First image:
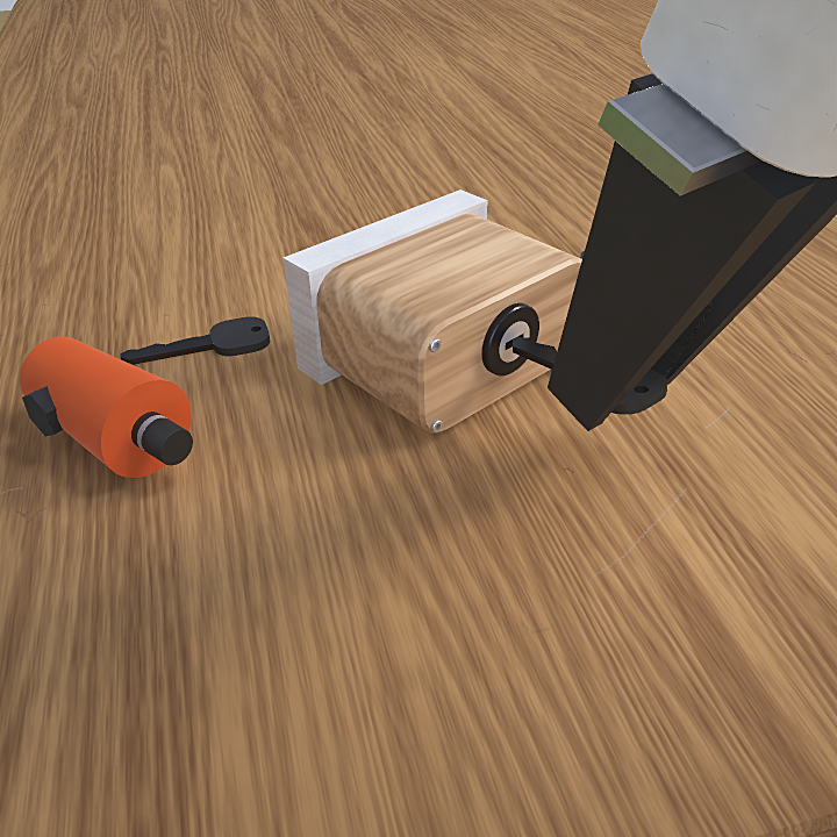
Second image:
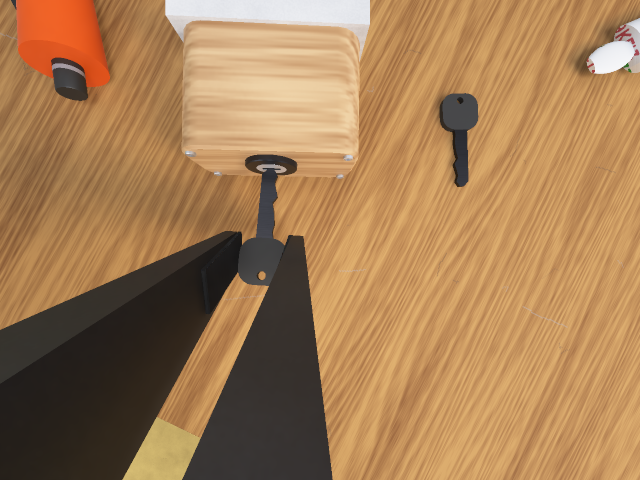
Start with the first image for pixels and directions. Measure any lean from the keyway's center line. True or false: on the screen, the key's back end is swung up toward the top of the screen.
True
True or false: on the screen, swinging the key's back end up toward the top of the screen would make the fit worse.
True
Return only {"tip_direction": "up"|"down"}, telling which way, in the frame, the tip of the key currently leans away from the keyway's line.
{"tip_direction": "down"}
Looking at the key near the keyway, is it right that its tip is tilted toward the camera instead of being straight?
No
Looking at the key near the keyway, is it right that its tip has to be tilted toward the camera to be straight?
Yes
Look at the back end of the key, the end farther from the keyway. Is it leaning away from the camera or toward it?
Toward it
